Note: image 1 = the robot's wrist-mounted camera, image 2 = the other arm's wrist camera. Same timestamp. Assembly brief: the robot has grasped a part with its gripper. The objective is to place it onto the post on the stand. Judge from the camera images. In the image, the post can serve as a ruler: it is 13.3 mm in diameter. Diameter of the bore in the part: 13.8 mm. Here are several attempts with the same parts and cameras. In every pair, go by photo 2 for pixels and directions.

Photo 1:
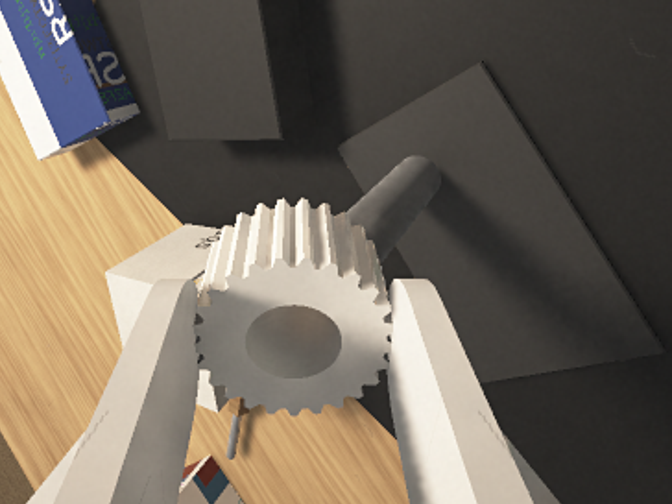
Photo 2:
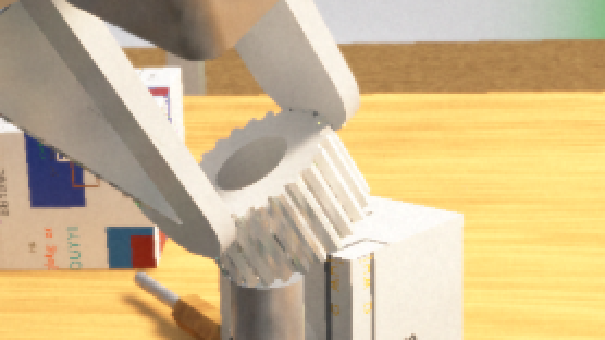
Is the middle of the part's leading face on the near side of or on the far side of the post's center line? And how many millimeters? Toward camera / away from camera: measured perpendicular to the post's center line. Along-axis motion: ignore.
6.3 mm to the near side
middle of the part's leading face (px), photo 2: (293, 227)
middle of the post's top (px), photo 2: (266, 276)
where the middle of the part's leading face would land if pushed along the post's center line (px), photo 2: (295, 286)
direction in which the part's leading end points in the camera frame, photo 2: [0.52, 0.71, 0.48]
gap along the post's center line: 10.9 mm

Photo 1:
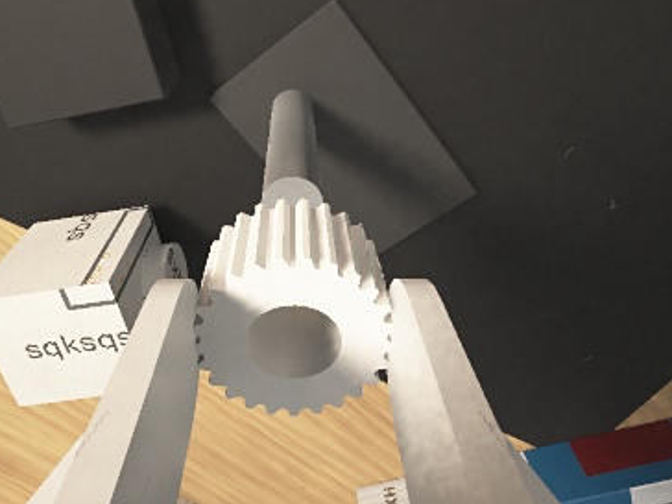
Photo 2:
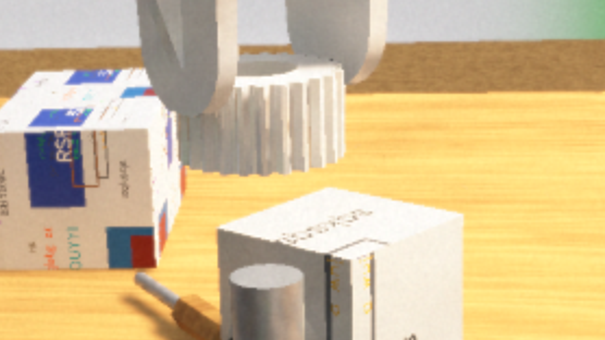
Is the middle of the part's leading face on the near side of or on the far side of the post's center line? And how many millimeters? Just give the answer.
0.1 mm to the near side
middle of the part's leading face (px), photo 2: (261, 154)
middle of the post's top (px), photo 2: (266, 276)
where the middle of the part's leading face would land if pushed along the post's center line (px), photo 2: (265, 276)
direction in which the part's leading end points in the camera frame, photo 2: [0.06, 0.95, 0.32]
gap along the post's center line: 22.6 mm

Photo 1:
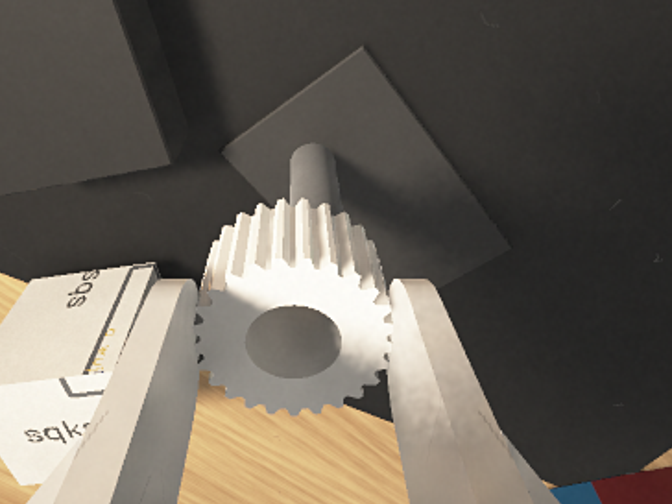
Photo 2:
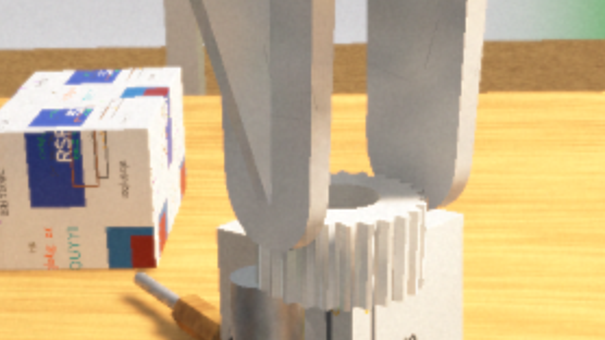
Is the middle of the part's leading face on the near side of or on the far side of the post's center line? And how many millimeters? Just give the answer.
6.7 mm to the near side
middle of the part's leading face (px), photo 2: (339, 278)
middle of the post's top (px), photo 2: (266, 276)
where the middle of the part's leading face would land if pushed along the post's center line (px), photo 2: (339, 286)
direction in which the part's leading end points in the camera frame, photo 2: [0.03, 0.93, 0.36]
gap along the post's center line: 1.5 mm

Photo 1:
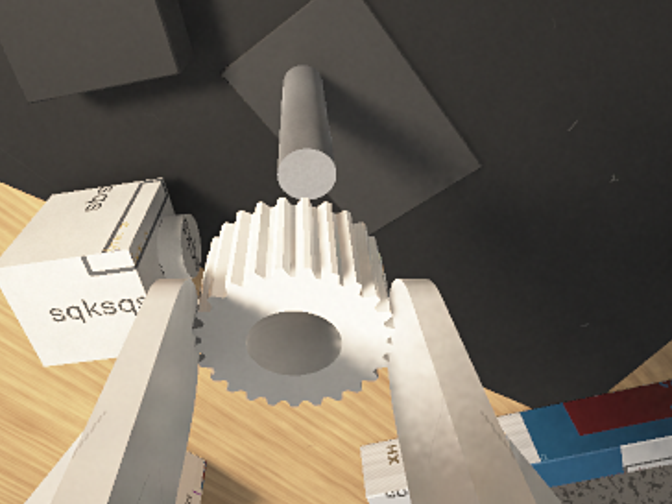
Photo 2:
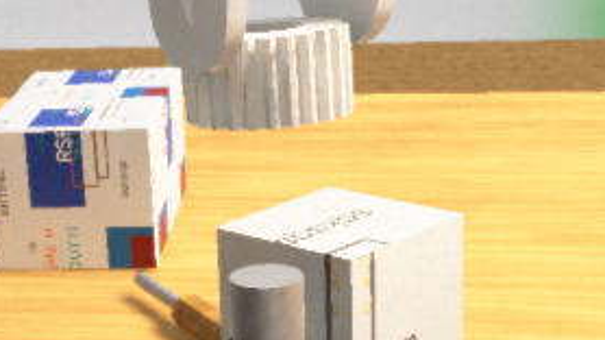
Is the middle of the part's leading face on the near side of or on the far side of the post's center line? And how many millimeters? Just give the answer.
2.6 mm to the far side
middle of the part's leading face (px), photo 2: (269, 114)
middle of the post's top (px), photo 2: (266, 276)
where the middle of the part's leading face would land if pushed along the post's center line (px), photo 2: (275, 271)
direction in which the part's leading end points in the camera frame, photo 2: [0.09, 0.96, 0.27]
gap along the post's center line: 29.1 mm
